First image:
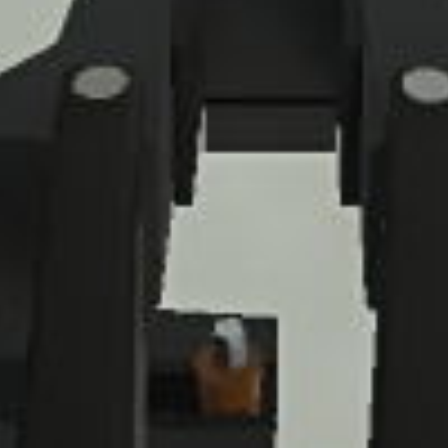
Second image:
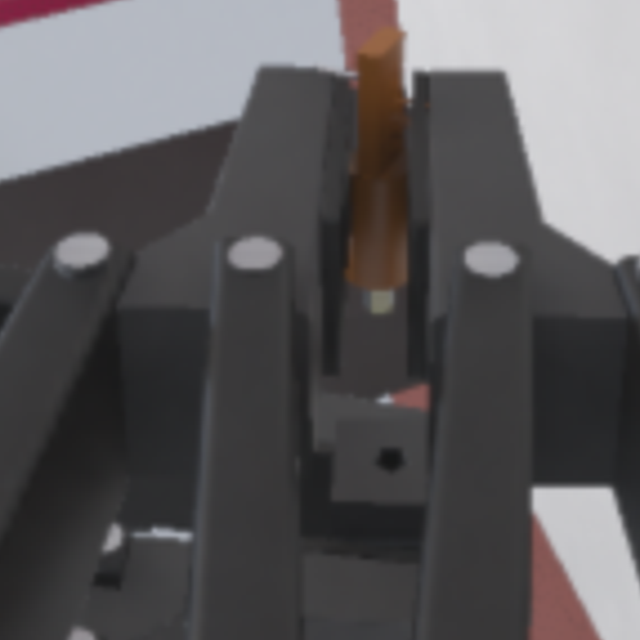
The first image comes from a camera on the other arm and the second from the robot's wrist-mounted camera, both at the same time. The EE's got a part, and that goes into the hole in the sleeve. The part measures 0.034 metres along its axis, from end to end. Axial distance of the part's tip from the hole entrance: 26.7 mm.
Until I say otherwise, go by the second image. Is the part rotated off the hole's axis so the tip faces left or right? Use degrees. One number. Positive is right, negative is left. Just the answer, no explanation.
0

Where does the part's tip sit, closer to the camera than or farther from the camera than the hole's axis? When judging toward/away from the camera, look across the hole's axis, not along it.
closer

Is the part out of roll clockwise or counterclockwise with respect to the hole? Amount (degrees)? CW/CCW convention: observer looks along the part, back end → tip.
Hard to tell from this view: probably between 34 degrees clockwise and 1 degree counterclockwise. I'd look again from closer, or from another side.
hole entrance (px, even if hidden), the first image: (270,117)
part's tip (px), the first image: (228,328)
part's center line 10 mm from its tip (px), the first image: (229,400)
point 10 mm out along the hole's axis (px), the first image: (270,194)
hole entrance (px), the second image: (390,459)
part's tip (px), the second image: (378,304)
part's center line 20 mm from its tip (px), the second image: (380,151)
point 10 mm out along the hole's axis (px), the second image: (391,394)
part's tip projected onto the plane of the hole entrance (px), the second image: (377,487)
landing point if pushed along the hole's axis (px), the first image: (228,124)
